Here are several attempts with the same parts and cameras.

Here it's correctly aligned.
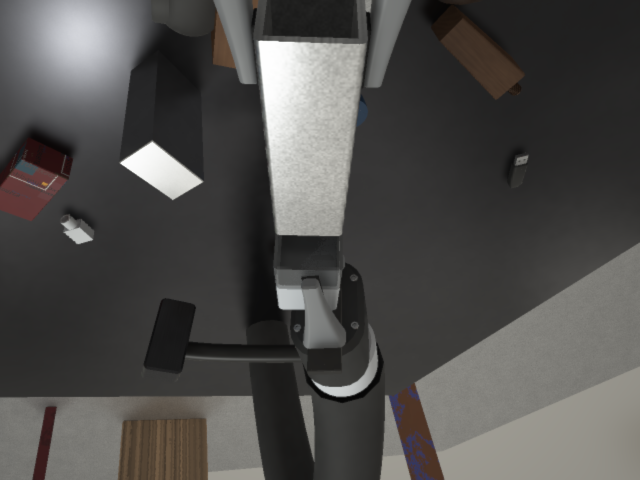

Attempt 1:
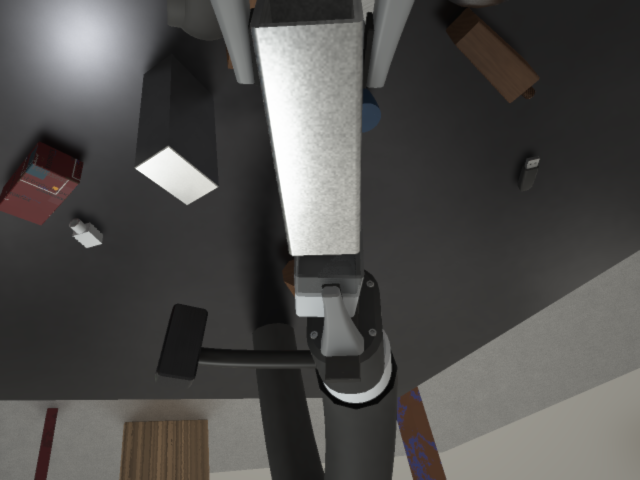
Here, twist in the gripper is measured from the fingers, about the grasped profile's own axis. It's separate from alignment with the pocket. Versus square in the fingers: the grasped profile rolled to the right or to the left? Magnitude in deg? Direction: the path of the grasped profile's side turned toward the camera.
0°

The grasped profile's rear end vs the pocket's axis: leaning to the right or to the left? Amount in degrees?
6° left

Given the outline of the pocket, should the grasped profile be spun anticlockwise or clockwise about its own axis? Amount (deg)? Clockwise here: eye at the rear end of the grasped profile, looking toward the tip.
0°

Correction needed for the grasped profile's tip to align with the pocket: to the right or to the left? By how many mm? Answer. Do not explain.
2.9 mm right
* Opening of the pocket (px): (329, 247)

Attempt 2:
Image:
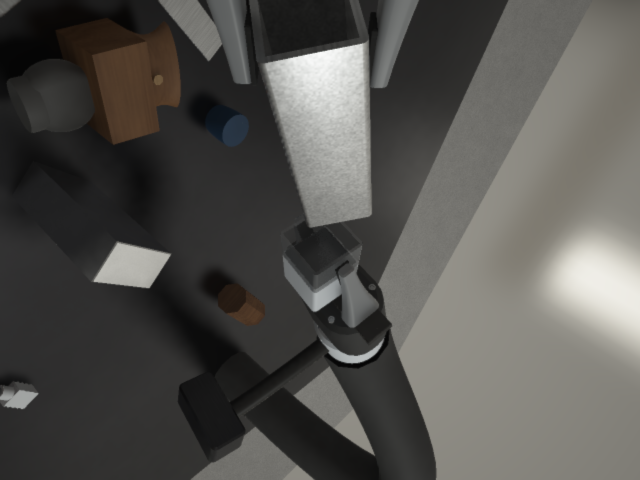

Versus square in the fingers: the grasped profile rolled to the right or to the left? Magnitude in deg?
9° right

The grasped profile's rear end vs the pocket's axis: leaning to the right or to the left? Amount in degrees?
7° left

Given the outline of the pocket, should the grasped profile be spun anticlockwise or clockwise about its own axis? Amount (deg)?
29° anticlockwise

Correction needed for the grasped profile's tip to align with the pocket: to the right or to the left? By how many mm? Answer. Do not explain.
5.1 mm left
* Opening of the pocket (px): (321, 238)
